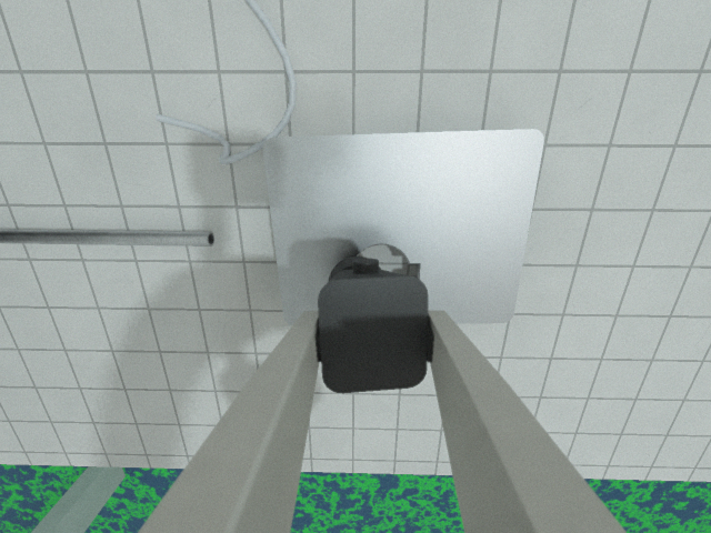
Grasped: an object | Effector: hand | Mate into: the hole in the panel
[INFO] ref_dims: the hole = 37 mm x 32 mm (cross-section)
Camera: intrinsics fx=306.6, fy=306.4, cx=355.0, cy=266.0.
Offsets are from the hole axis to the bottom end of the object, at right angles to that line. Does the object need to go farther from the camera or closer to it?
Closer to the camera, by 3.8 mm.
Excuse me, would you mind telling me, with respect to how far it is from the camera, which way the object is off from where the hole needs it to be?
Too far from the camera
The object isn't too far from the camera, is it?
Yes, it is.
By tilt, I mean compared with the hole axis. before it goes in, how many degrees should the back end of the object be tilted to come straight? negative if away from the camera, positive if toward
-9°
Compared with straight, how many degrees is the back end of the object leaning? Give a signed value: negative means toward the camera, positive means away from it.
-9°
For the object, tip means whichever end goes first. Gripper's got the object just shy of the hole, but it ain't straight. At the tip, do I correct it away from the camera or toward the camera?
Toward
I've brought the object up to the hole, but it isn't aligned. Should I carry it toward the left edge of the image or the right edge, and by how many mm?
The right edge, 14.0 mm
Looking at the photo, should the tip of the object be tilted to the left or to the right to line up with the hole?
To the right.
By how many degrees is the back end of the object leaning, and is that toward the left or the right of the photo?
6°, toward the right.
